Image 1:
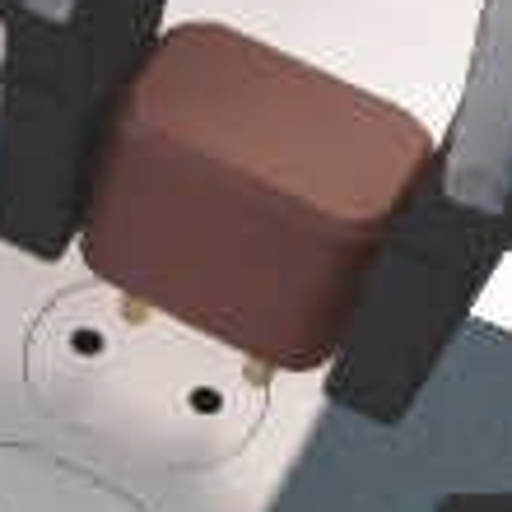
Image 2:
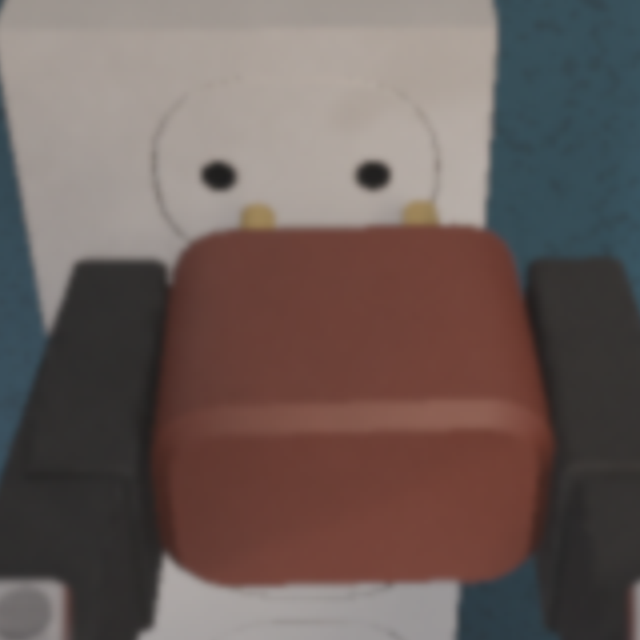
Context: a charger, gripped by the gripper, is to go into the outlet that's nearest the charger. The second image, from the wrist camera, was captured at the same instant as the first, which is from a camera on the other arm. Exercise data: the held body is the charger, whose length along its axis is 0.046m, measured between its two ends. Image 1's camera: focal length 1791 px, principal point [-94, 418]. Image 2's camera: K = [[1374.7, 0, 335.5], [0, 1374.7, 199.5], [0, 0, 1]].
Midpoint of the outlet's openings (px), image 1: [146, 370]
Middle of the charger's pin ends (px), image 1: [194, 345]
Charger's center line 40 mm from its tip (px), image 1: [266, 151]
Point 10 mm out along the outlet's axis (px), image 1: [157, 329]
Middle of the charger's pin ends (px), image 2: [338, 213]
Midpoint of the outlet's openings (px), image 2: [295, 176]
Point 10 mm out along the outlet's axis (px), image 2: [293, 225]
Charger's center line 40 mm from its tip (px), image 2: [351, 462]
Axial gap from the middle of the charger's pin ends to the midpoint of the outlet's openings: 9.1 mm
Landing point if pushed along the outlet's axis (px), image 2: [339, 169]
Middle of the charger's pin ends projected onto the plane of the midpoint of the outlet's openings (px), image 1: [182, 382]

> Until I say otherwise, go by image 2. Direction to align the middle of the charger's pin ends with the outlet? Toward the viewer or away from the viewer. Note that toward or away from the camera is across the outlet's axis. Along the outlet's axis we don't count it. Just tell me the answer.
Away

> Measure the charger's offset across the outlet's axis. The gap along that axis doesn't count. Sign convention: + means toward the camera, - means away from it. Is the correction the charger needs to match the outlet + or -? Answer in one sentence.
The correction is -.

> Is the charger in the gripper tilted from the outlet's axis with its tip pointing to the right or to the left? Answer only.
Left
